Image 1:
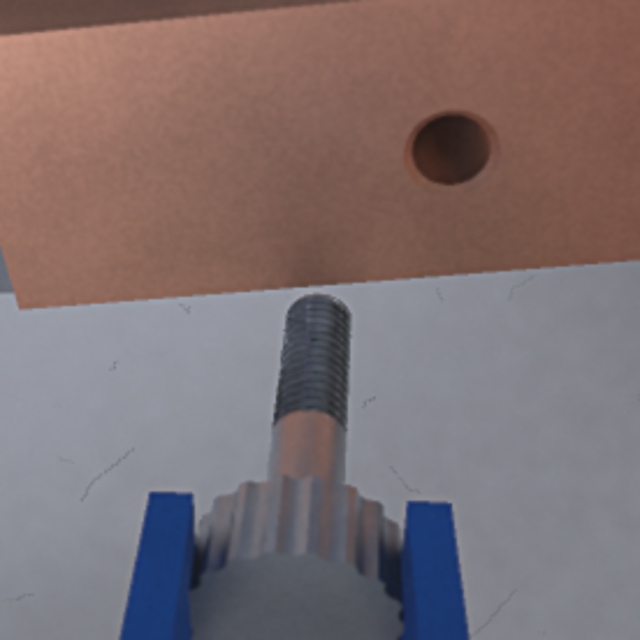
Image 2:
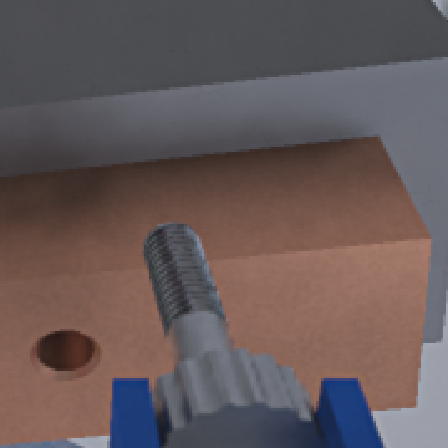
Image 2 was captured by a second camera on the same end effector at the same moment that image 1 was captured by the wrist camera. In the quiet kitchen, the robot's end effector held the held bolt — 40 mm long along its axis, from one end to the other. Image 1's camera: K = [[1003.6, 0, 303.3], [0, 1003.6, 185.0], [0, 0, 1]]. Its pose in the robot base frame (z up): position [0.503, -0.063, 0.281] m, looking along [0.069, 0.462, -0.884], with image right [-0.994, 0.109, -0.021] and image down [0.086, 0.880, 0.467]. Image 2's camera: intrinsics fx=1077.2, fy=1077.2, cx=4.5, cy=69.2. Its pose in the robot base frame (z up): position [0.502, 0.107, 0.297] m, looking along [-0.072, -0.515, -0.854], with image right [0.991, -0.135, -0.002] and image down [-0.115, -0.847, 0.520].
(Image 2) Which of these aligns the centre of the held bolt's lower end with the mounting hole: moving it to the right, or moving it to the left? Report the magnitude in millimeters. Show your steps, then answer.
Tip at (170, 244), mounting hole at (65, 355)
Gap along the axis ≈ 0.5 mm
Pushed straight in, it lands at (170, 242)
Its miss has a component of 117.5 px to the right
Scale that way ≈ 6.98 px/mm
Offset = 117.5 / 6.98 = 16.8 mm
Final answer: 16.8 mm left
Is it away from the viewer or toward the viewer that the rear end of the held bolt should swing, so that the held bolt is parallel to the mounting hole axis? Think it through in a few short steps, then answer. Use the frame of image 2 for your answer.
Tip at (170, 244)
30 mm back along its center line: (218, 400)
If it were straight, that would be at (204, 417)
The difference has a component of 14.3 px toward the viewer
At about 6.03 px/mm, that's 14.3 / 6.03 = 2.4 mm
Its rear end leans asin(2.4 / 30) = 5° that way, so its tip points away from the viewer
Final answer: away
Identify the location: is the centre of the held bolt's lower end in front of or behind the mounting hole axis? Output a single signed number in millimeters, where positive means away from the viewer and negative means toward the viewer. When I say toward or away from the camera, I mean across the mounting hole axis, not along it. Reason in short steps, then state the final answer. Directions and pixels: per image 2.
Image 2: tip at (170, 244), mounting hole at (65, 355)
Image 1: tip at (318, 317), mounting hole at (452, 154)
Let g be the gap along the axis, d the offset away from image 2's camera, and s the offset to the right in image 2
s ≈ 16.8 mm
In image 2 it looks -14.1 mm out along the axis: 0.72 g + 0.69 d - 0.05 s = -14.1
In image 1 it looks 15.1 mm out along the axis: 0.45 g - 0.88 d - 0.15 s = 15.1
Solving: g = 0.5 mm, d = -19.8 mm
Final answer: -19.8
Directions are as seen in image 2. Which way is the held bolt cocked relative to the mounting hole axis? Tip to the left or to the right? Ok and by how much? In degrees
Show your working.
Tip at (170, 244)
30 mm back along its center line: (218, 400)
If it were straight, that would be at (204, 417)
The difference has a component of 14.7 px to the right
At about 8.88 px/mm, that's 14.7 / 8.88 = 1.7 mm
Its rear end leans asin(1.7 / 30) = 3° that way, so its tip points to the left
Final answer: 3 deg left
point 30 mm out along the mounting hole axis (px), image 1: (491, 313)
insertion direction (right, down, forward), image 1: [0.02, -0.47, 0.88]
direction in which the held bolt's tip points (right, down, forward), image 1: [0.07, -0.54, 0.84]
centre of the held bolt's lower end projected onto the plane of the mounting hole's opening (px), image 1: (318, 315)
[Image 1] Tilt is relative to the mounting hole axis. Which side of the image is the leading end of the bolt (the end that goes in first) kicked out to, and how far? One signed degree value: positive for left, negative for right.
-3°
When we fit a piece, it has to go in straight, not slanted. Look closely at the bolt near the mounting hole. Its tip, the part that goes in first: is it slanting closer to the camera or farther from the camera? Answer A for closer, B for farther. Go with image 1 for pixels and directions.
A
